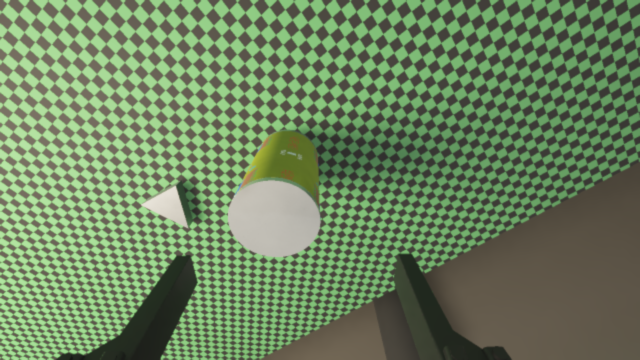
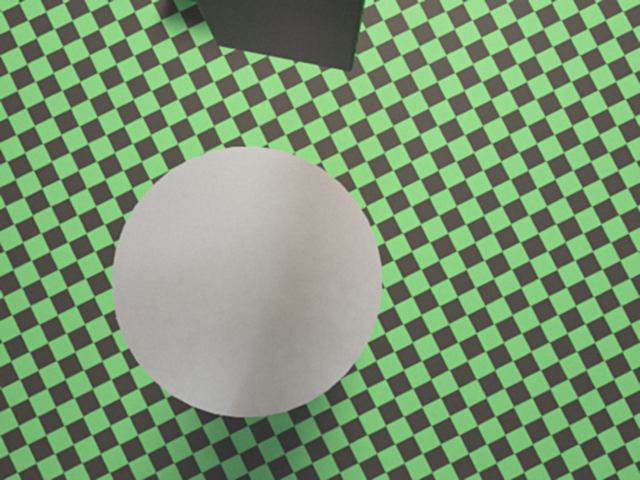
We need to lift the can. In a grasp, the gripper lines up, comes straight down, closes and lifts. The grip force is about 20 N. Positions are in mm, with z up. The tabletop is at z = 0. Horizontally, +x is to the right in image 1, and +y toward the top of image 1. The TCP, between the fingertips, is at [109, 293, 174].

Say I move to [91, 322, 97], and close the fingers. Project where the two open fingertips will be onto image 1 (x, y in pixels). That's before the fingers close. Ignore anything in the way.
[202, 164] and [348, 163]

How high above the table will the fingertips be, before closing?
97 mm

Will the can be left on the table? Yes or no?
Yes
